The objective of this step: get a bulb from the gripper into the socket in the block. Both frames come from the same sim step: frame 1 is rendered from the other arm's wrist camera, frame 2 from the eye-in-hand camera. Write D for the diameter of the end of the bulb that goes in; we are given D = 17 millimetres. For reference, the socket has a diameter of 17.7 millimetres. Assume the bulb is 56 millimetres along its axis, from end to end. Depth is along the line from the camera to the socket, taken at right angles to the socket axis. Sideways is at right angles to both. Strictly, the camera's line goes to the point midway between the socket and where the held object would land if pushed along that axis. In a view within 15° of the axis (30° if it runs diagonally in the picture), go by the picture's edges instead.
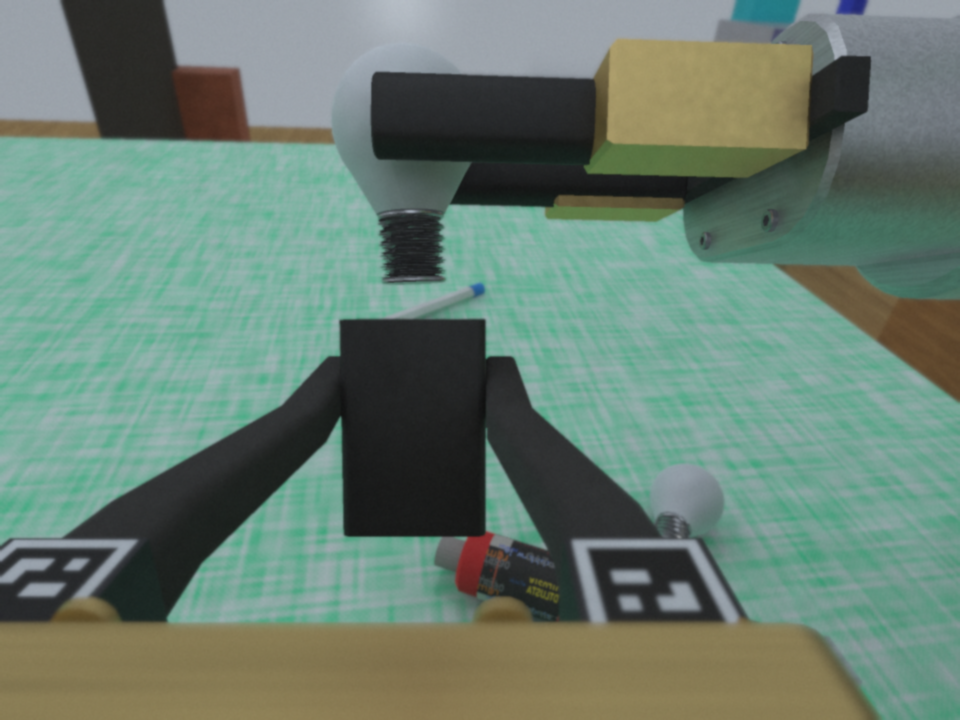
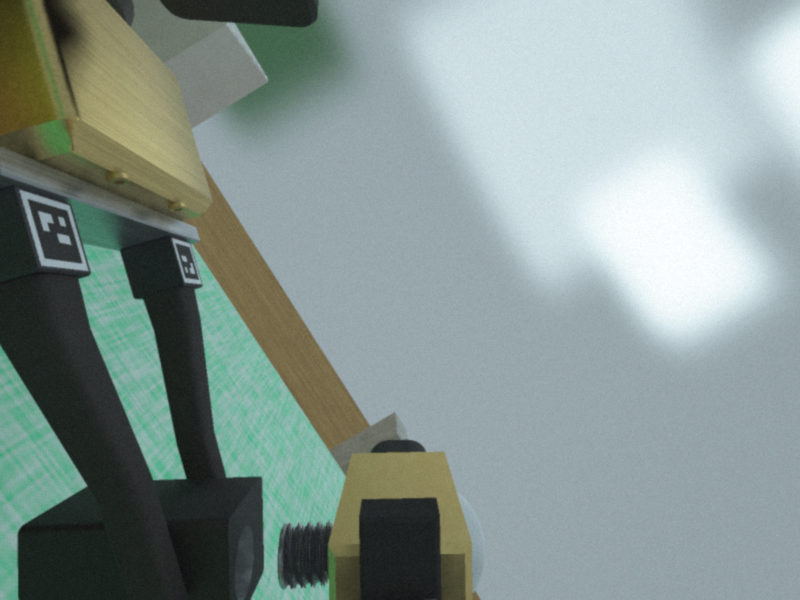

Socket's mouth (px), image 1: (433, 318)

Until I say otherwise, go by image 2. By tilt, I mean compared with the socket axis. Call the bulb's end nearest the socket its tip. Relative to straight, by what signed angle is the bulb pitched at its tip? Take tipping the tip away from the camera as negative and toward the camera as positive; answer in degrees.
+2°

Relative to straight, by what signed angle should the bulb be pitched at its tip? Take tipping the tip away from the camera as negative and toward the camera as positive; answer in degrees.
-2°

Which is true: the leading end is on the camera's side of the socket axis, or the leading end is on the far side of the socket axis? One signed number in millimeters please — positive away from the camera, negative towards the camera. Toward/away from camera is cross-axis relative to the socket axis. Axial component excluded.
4.9

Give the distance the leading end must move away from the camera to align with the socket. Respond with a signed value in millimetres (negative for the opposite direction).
-4.9

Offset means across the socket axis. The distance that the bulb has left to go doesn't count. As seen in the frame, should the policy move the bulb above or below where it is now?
Below

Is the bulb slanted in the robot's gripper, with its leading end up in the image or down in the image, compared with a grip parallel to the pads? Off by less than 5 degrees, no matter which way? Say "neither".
neither
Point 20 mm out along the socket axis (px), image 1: (433, 237)
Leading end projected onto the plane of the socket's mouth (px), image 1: (414, 318)
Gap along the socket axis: 8.9 mm
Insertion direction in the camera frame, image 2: [-1.00, 0.02, -0.03]

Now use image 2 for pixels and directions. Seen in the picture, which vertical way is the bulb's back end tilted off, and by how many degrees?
Up, 2°

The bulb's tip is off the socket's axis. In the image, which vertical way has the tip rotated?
Down
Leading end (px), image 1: (414, 283)
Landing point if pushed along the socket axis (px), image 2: (250, 557)
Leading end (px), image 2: (282, 555)
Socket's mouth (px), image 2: (244, 562)
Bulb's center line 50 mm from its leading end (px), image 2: (462, 543)
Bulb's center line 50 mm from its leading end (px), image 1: (404, 75)

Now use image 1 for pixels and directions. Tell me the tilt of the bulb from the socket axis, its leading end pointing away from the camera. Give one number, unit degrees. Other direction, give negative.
1

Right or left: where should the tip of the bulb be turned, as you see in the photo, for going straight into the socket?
left

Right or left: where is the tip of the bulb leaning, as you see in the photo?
right
